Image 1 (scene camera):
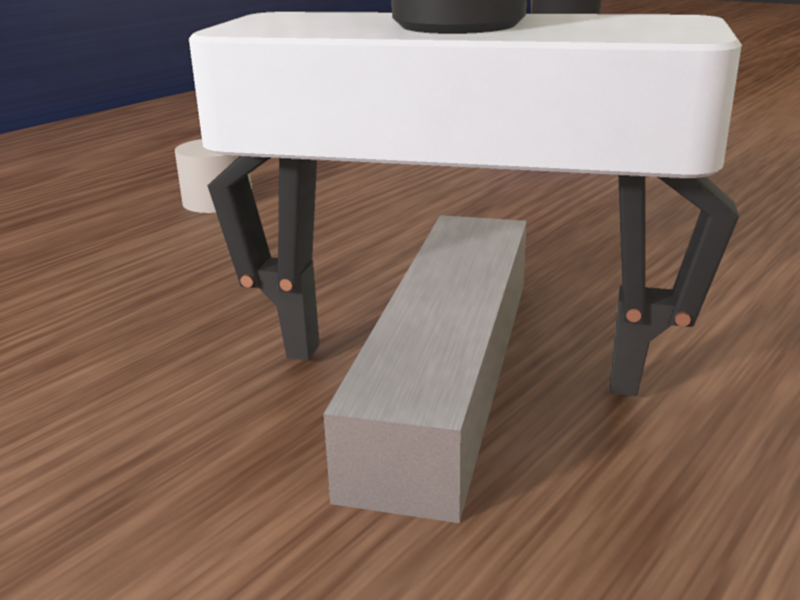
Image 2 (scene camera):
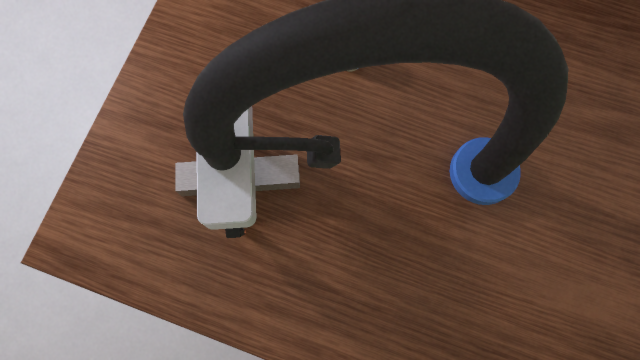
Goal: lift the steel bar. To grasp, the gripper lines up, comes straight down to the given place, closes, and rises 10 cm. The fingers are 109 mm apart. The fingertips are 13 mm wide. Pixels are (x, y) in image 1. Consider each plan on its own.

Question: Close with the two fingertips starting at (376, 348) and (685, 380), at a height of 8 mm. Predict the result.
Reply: It's held firmly, and lifts cleanly.

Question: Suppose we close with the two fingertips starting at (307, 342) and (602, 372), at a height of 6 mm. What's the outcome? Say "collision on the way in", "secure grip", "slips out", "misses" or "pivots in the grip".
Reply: secure grip

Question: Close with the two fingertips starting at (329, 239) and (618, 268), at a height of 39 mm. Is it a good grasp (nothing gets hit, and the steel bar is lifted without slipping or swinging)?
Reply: No
